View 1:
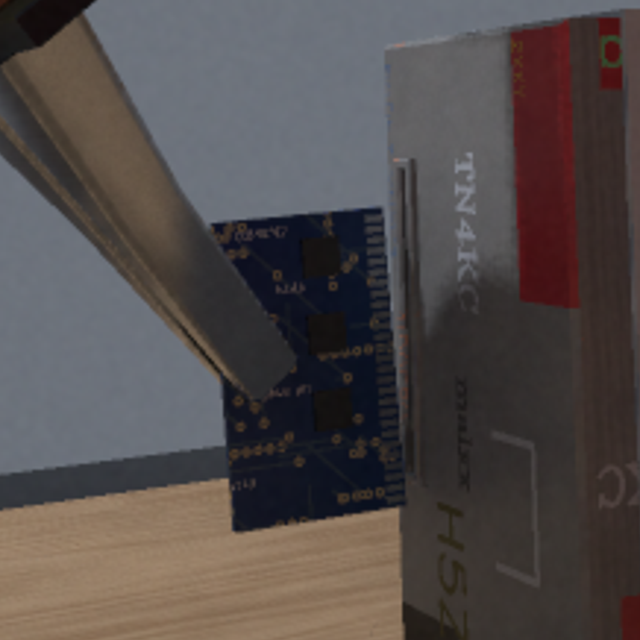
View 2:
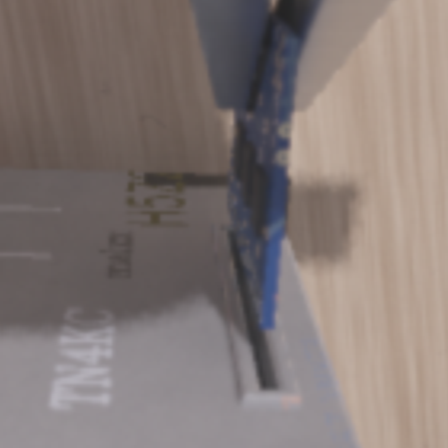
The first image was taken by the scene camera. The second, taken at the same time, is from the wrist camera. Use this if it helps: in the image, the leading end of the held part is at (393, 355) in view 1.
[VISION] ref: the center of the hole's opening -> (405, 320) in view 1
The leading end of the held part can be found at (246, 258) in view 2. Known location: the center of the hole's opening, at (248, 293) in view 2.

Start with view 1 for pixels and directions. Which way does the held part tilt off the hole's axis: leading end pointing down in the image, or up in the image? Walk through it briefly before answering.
Leading end at (393, 355)
30 mm back along its center line: (243, 374)
If it were straight, that would be at (244, 366)
The difference has a component of 8.3 px down in the image
At about 5.62 px/mm, that's 8.3 / 5.62 = 1.5 mm
Its tail end leans asin(1.5 / 30) = 3° that way, so its leading end points up in the image
So: Up
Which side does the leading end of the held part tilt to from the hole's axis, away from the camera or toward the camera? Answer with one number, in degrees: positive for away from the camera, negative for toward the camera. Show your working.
If it were straight, the held part would be seen about 64° from end-on
It's seen about 65° from end-on
Its tail end leans 65 - 64 = 1° away from the camera, so its leading end points toward the camera
So: -1
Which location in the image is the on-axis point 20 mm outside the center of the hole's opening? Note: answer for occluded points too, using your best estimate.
(307, 327)
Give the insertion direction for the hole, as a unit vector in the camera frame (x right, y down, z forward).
[0.94, -0.01, 0.34]
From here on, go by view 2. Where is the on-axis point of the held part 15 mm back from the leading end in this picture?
(255, 154)
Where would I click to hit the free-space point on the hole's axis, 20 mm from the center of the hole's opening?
(258, 151)
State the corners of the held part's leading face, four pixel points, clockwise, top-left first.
(227, 208), (237, 208), (273, 328), (260, 327)
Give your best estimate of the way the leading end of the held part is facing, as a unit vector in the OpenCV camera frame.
[-0.05, 0.94, 0.33]
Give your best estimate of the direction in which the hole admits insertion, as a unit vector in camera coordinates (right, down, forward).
[-0.03, 0.93, 0.38]
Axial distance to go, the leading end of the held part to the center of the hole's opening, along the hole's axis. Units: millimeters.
2.7 mm
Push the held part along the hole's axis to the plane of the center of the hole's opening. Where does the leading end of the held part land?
(245, 276)
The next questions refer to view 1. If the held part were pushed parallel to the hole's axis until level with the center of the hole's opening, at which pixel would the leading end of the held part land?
(406, 354)
